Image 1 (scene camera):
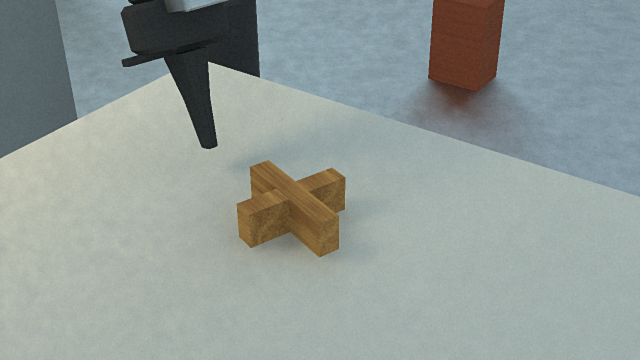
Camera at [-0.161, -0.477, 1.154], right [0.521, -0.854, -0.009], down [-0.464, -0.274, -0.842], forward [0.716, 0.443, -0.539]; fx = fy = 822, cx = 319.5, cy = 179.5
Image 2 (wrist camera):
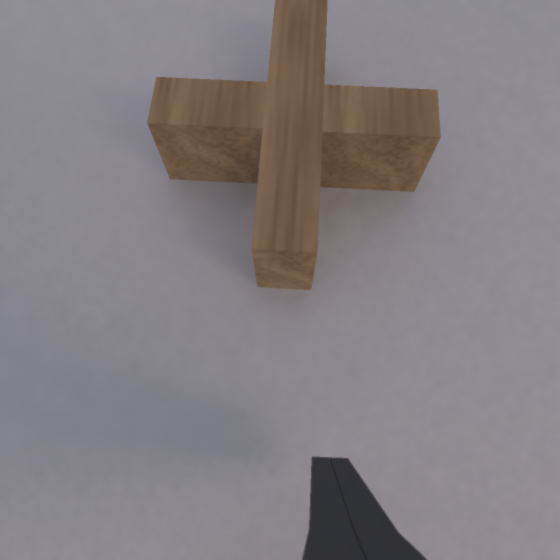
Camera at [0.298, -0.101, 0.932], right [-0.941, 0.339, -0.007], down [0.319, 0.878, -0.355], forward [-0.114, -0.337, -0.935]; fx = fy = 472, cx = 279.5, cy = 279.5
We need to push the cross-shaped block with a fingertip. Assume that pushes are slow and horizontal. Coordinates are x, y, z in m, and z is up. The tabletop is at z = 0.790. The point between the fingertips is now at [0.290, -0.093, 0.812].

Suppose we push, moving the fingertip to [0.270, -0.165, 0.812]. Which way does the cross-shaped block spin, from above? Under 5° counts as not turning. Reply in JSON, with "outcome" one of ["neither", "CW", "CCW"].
{"outcome": "neither"}

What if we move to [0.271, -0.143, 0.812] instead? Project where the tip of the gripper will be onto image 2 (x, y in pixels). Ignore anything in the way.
[322, 272]
